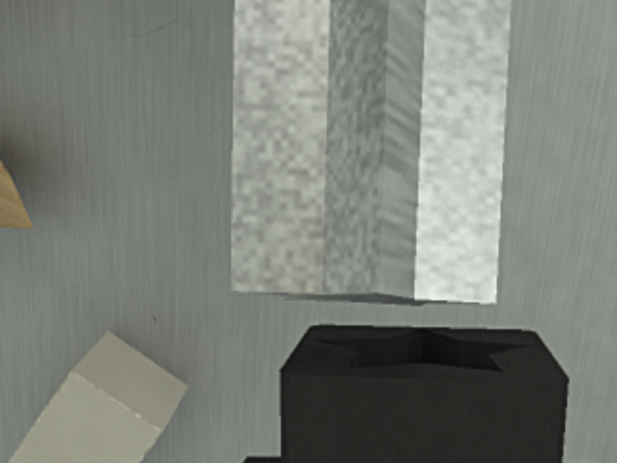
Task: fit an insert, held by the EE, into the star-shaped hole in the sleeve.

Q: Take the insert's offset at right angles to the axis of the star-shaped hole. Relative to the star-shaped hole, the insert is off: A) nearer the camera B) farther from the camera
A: A
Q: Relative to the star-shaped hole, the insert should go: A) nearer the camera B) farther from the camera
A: B
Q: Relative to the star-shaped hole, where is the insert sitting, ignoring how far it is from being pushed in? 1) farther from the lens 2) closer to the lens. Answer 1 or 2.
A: 2
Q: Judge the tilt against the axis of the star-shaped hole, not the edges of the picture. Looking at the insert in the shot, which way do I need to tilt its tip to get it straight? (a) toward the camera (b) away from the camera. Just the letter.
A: b
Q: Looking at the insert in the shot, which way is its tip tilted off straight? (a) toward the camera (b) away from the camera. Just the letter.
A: a
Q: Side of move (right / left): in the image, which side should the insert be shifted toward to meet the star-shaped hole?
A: Right
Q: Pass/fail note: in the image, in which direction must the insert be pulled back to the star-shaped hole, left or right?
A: Right
